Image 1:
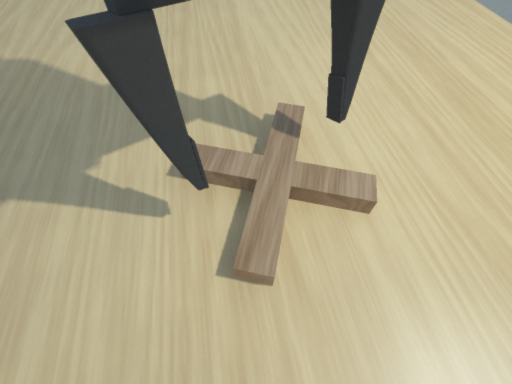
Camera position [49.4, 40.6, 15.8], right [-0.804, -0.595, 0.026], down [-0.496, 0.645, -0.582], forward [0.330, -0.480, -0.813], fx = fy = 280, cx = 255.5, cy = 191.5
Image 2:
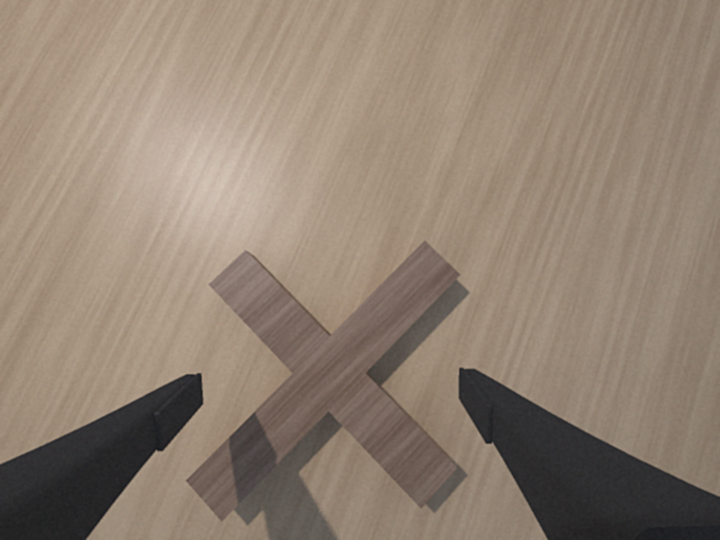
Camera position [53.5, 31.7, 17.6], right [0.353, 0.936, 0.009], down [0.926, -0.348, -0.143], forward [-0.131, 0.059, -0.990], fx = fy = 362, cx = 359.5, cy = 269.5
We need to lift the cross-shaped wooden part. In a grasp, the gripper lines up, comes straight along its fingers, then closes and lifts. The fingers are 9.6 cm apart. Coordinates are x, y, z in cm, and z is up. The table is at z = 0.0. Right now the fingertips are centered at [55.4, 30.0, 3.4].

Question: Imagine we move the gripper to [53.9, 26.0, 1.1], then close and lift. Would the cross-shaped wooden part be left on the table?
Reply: Yes

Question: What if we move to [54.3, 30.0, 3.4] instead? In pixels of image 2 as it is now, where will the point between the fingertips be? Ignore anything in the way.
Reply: [321, 357]

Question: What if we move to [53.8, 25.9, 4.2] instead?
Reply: [204, 387]

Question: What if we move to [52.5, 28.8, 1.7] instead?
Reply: [284, 325]

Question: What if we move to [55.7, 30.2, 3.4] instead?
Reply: [339, 392]

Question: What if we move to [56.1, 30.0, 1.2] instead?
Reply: [340, 391]
